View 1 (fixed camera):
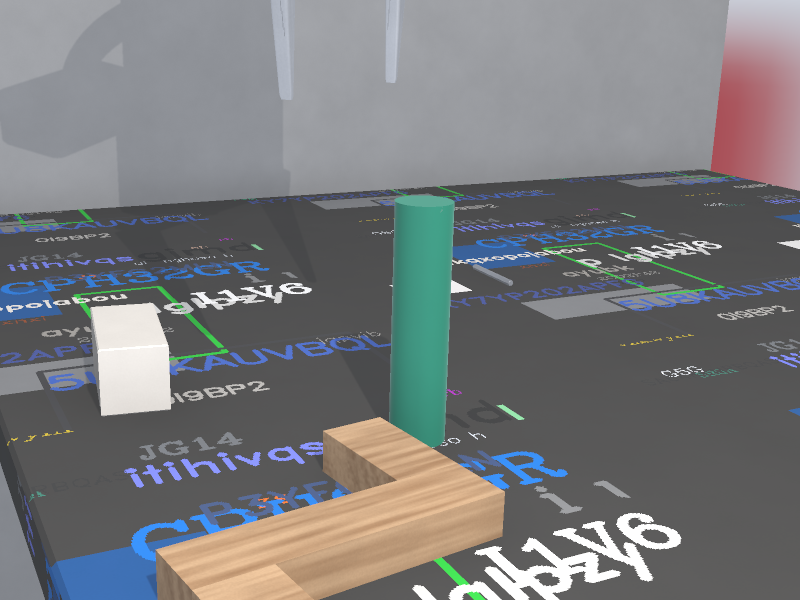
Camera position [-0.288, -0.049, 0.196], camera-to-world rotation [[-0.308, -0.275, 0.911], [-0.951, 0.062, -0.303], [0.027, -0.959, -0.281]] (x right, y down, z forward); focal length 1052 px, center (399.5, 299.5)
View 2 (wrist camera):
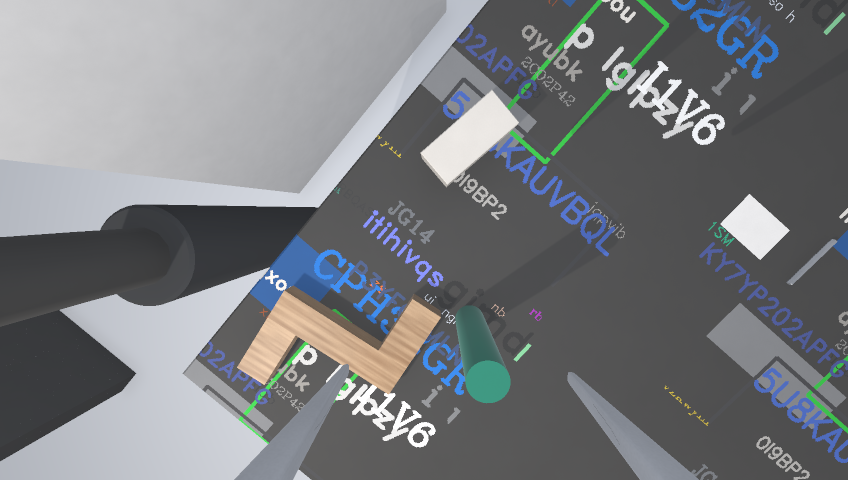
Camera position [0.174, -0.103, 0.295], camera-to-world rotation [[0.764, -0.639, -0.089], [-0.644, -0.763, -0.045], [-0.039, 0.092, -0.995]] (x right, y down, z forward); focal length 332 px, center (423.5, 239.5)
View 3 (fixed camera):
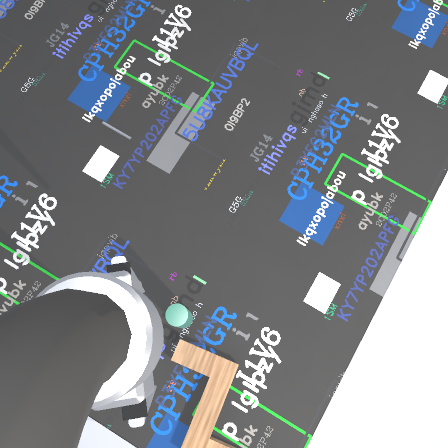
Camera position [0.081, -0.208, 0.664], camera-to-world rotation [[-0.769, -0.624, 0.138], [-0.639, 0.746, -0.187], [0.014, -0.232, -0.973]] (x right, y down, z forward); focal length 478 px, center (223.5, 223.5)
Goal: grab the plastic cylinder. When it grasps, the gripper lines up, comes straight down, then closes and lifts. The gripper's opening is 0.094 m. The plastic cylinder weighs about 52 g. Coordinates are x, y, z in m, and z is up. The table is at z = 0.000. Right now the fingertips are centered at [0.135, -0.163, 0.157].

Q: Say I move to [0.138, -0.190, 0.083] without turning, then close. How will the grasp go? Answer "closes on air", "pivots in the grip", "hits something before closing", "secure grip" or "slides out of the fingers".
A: slides out of the fingers

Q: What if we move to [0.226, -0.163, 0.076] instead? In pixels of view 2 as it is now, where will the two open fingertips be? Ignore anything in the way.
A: [484, 226] and [630, 229]

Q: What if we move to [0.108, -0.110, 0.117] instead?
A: [269, 293] and [438, 298]
